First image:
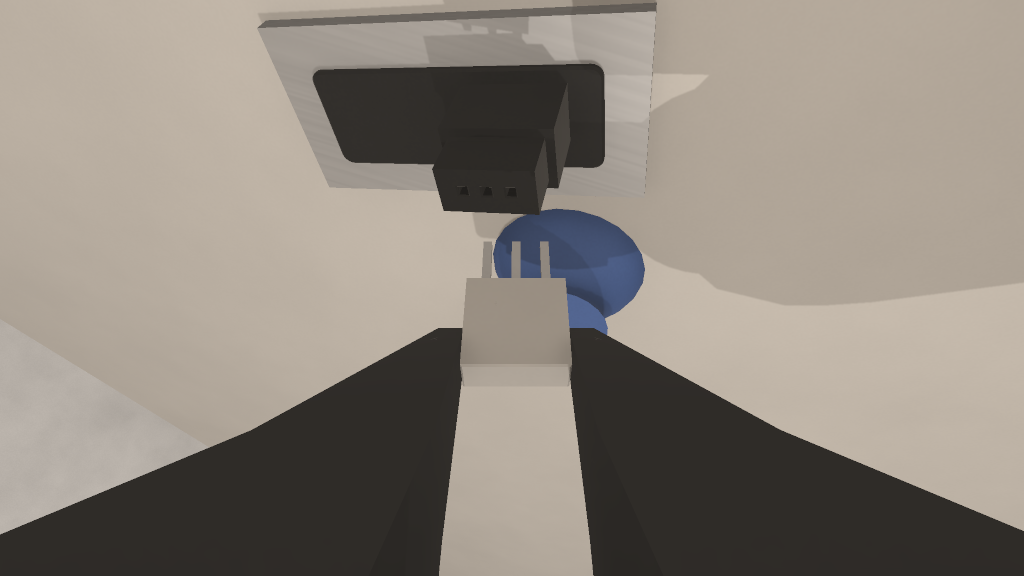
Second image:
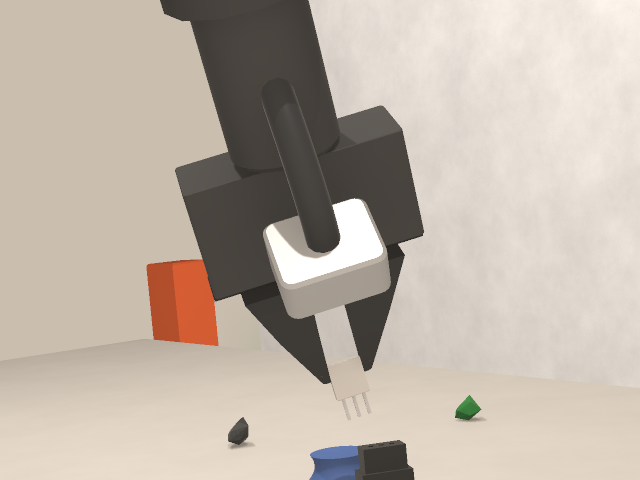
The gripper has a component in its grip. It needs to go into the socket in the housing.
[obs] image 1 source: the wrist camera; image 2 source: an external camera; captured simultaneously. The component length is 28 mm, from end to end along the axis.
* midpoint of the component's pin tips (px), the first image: (516, 244)
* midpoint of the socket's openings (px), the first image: (486, 192)
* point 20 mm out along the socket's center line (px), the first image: (459, 261)
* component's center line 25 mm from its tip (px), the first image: (516, 360)
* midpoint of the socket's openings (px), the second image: (381, 444)
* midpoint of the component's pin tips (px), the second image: (359, 416)
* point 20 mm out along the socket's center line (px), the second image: (377, 403)
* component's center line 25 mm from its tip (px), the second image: (344, 366)
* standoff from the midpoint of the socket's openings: 14.9 mm
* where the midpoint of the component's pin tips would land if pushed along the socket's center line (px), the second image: (362, 447)
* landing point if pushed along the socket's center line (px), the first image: (531, 193)
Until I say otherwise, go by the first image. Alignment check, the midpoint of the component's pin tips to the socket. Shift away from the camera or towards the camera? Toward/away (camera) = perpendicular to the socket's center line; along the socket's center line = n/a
away
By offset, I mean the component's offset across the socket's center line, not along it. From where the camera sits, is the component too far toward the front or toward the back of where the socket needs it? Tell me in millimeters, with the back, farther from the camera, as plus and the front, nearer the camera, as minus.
-3.7 mm
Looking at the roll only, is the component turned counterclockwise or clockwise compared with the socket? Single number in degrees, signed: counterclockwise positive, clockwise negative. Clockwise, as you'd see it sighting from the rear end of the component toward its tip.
-7
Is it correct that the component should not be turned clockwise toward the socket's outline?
Yes
